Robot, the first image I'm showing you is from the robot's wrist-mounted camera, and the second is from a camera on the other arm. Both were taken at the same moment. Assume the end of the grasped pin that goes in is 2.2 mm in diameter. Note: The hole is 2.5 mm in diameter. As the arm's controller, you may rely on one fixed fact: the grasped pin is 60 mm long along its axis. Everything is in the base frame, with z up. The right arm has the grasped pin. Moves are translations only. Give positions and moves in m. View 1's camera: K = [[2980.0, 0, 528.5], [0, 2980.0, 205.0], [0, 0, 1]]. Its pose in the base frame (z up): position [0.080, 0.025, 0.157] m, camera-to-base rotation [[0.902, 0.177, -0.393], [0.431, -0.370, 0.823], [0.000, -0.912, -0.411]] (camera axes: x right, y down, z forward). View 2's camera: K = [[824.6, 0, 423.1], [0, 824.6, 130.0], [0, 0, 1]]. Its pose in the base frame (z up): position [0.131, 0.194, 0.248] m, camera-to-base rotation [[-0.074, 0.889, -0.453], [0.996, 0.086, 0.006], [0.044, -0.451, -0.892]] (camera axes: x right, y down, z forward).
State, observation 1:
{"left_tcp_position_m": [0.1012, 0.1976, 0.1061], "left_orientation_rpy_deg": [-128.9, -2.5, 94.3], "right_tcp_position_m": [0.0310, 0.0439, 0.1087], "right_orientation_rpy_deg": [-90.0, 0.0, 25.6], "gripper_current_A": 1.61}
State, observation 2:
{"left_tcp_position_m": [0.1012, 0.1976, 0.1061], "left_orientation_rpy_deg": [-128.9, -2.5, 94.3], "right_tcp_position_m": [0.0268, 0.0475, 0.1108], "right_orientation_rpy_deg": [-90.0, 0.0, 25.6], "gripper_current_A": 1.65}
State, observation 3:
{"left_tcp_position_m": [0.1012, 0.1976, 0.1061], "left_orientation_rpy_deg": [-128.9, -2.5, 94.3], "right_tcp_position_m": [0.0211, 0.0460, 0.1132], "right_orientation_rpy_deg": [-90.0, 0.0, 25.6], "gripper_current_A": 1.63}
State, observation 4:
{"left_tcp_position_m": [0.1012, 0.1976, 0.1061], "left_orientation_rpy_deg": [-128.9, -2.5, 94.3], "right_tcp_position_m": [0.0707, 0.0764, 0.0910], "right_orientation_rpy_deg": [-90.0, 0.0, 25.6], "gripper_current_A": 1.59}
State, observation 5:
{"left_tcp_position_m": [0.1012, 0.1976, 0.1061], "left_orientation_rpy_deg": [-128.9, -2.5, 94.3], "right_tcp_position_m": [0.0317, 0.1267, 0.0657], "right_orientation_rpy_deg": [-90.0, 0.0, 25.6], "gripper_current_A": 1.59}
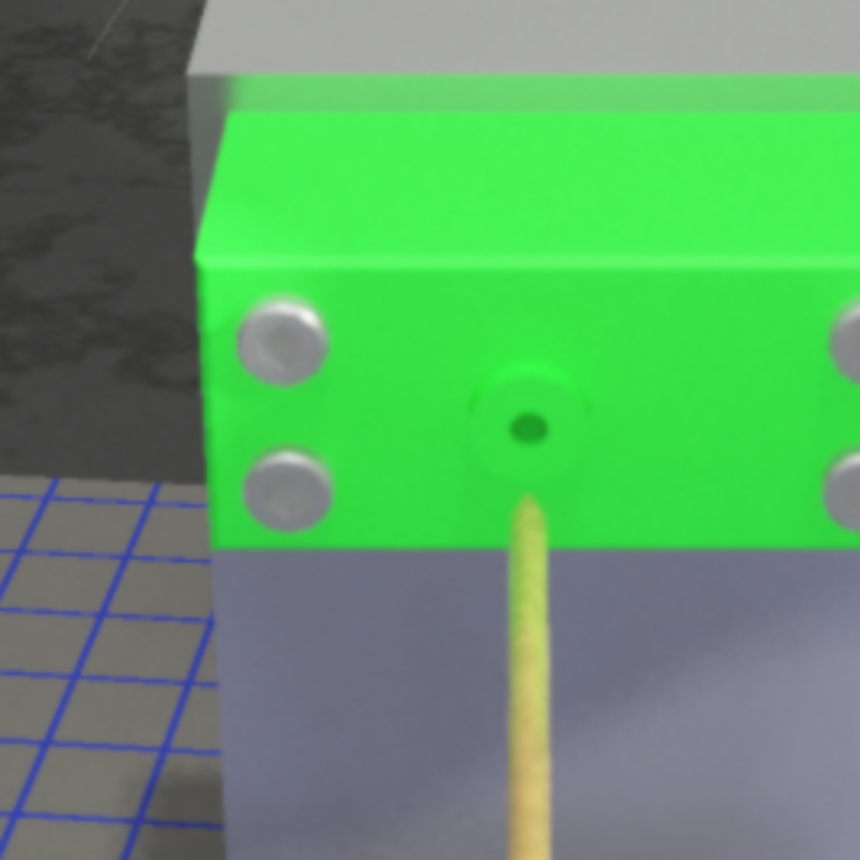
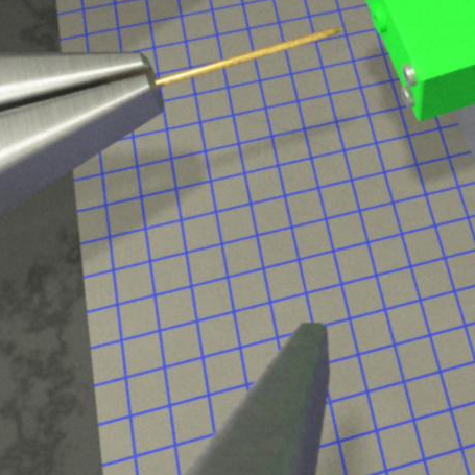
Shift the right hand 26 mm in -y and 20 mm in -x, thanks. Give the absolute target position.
[0.0117, 0.1007, 0.0657]

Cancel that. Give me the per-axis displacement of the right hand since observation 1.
[0.0007, 0.0828, -0.0430]
